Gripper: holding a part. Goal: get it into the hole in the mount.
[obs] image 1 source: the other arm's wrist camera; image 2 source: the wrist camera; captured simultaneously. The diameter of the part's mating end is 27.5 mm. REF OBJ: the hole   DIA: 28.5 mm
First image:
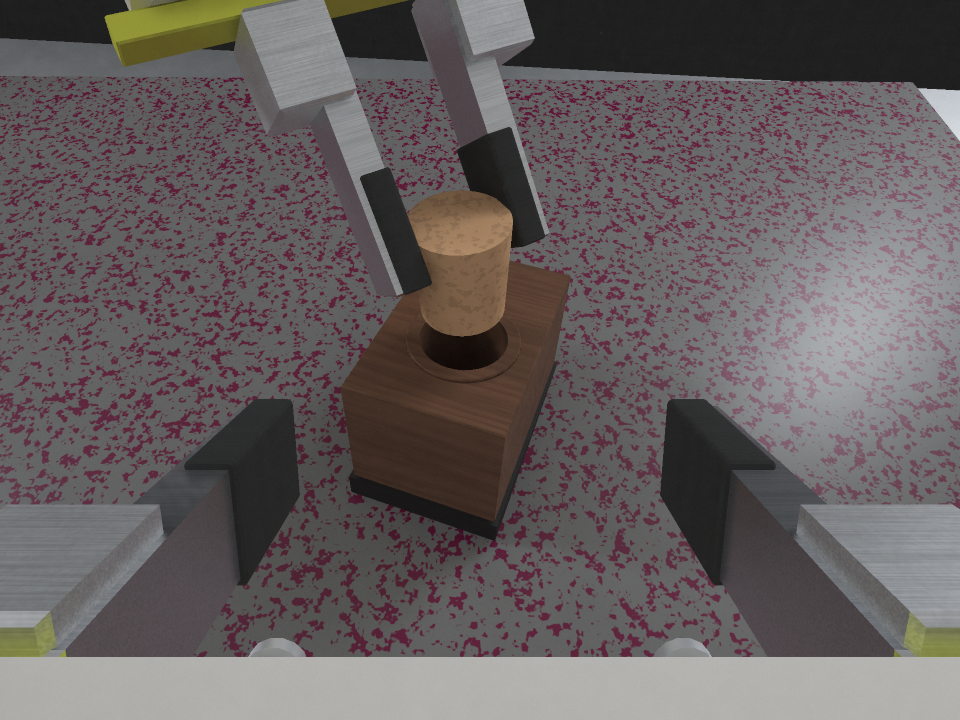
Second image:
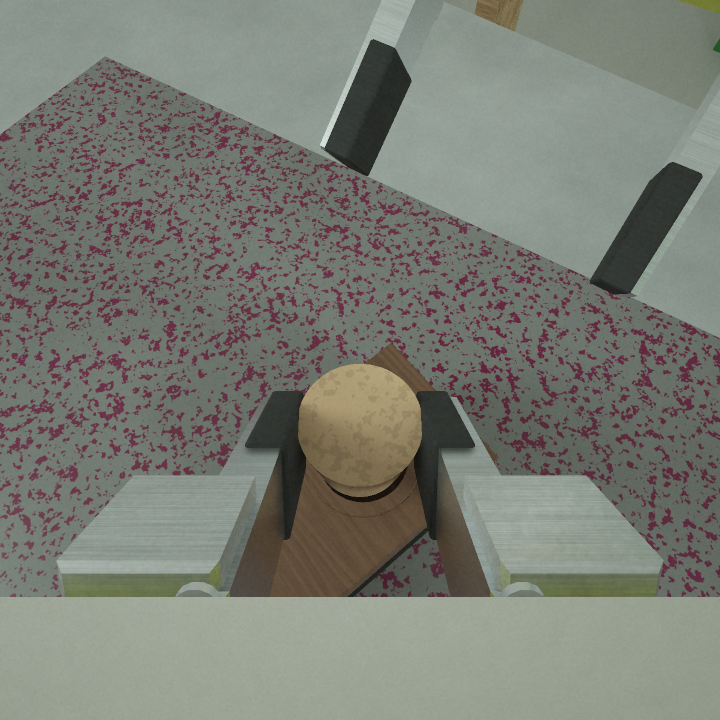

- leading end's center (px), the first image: x=462, y=306
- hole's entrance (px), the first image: x=463, y=337
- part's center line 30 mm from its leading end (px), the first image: x=459, y=226
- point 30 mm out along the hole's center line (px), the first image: x=467, y=262
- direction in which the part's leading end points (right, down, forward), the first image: [0.01, 0.66, 0.75]
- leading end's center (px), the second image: x=360, y=451
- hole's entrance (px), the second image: x=363, y=455
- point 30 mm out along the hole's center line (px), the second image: x=354, y=431
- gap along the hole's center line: 12.4 mm
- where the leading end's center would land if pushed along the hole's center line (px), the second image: x=363, y=459
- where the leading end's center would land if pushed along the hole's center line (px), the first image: x=461, y=335
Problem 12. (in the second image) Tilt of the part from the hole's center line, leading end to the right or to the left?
left
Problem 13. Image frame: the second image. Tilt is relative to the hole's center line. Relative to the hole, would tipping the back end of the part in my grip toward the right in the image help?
No
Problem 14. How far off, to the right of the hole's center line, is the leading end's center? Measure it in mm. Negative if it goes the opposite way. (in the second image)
0.0
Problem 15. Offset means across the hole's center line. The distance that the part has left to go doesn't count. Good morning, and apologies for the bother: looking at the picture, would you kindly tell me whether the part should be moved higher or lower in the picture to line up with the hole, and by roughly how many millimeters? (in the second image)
Higher, by 1.4 mm
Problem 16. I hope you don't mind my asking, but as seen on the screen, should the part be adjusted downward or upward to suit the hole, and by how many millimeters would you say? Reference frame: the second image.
Upward, 1.4 mm
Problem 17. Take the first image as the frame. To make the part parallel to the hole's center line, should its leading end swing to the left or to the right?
left
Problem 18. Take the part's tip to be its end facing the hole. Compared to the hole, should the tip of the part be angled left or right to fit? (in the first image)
Left.
